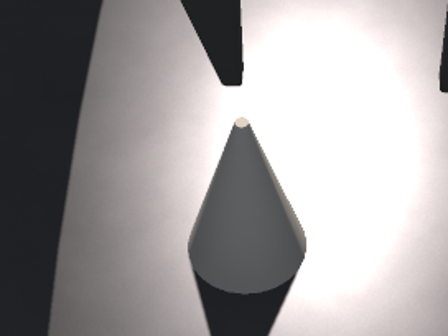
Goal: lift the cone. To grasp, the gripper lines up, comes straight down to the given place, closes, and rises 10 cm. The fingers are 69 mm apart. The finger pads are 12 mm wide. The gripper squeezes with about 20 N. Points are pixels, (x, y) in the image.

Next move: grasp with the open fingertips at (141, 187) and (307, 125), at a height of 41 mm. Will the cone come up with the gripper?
No.
